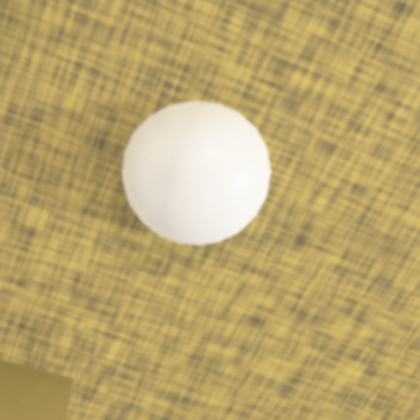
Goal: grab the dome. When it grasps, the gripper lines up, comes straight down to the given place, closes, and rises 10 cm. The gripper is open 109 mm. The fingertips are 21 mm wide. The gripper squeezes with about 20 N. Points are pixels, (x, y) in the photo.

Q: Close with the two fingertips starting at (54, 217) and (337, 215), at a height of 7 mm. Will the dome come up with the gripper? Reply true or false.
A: true
